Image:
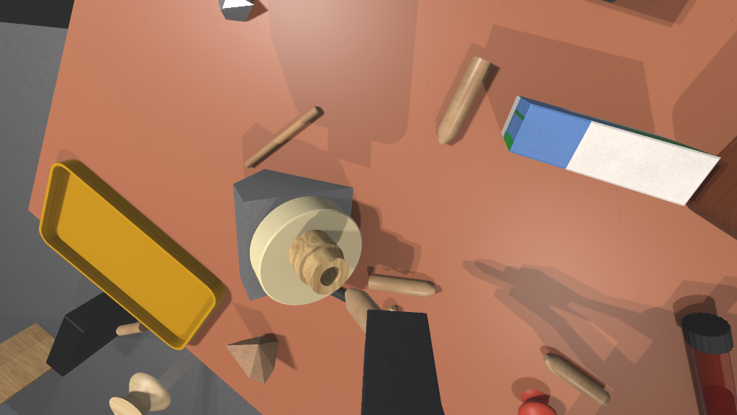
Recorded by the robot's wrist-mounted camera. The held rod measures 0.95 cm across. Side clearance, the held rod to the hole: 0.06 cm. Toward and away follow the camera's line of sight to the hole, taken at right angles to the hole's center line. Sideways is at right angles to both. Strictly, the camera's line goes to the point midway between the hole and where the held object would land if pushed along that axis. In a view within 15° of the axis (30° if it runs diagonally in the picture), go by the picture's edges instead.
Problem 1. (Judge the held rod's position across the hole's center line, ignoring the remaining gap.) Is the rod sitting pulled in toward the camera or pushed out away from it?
Pulled in toward the camera, 15 mm.
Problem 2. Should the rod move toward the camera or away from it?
away
